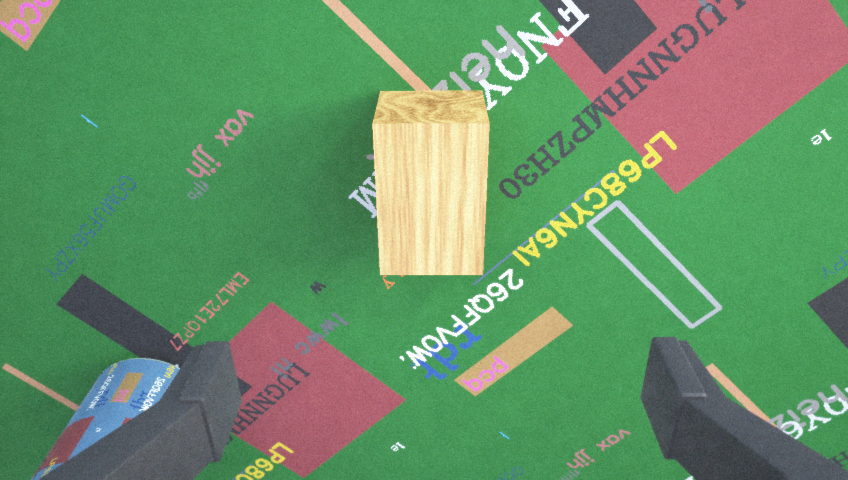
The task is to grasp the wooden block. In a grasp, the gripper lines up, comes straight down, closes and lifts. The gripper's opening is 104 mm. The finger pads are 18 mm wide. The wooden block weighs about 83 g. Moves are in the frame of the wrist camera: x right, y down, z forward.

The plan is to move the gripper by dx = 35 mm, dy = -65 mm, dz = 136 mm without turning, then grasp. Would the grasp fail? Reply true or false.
true

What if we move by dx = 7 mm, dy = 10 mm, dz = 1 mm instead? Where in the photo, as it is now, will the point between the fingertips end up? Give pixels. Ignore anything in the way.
(467, 407)

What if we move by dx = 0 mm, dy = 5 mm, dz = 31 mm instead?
(437, 366)
